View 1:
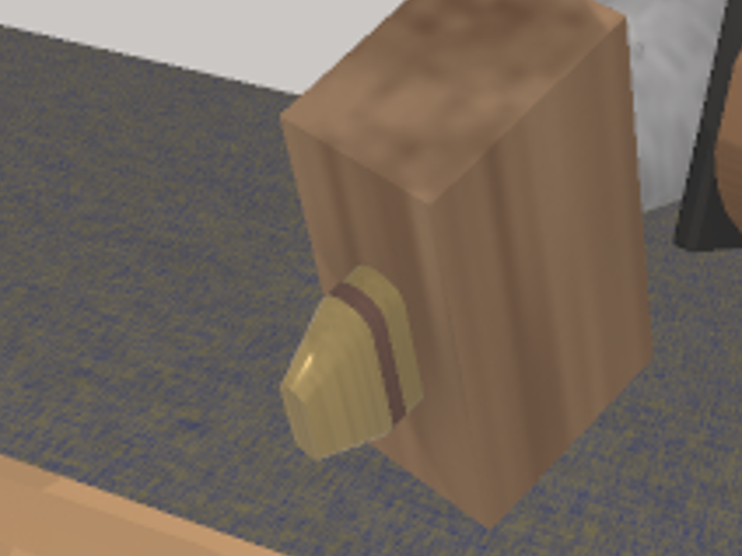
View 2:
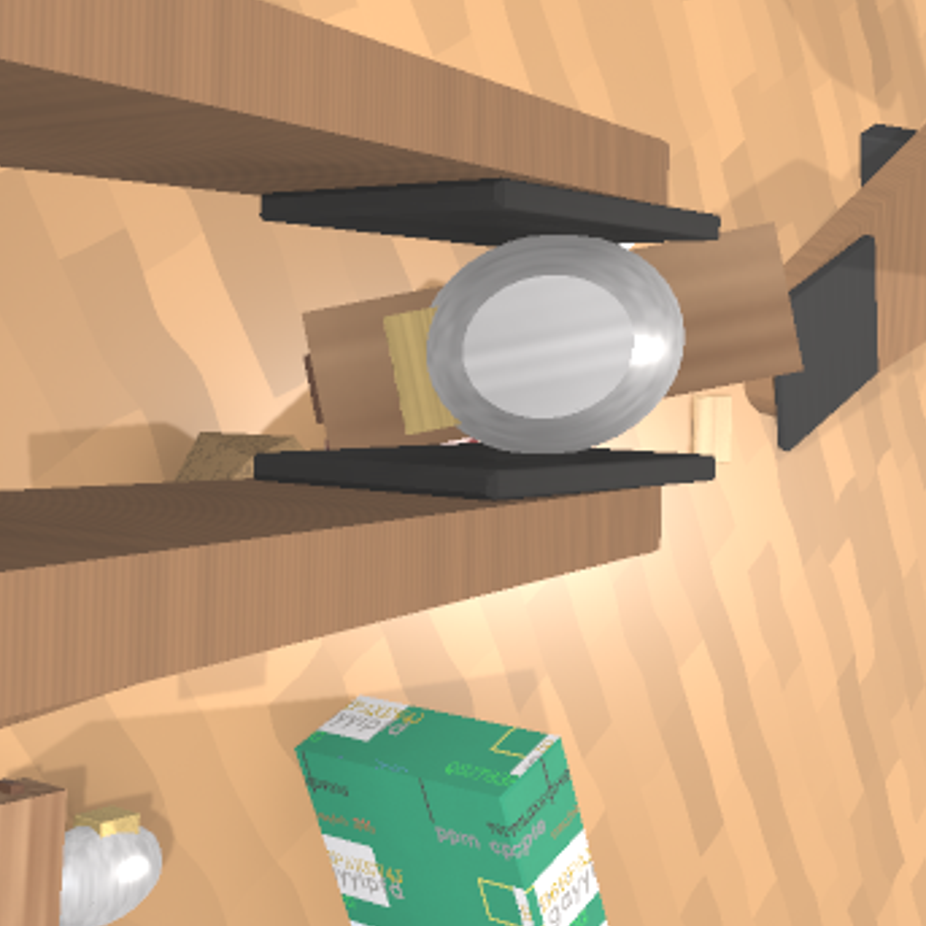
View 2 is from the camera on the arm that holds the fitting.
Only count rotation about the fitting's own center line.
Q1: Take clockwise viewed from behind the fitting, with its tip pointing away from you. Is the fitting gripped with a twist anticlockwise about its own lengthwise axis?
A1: Yes
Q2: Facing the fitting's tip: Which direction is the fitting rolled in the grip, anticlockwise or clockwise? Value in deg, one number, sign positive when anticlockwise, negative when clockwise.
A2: -13
